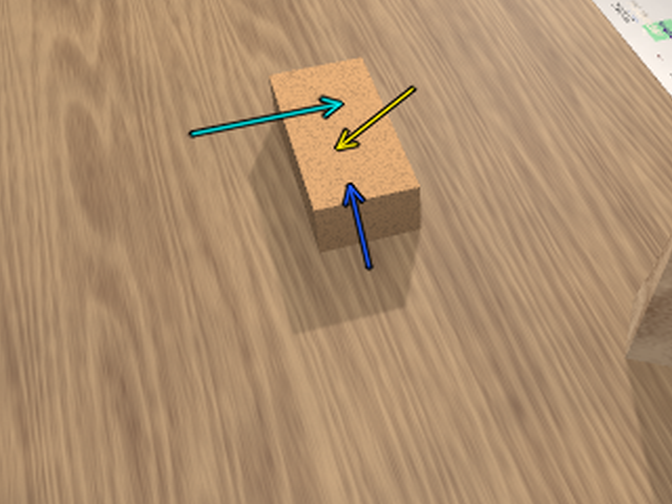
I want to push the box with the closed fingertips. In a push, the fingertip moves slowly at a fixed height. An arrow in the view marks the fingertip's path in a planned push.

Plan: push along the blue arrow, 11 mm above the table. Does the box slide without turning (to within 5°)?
Yes
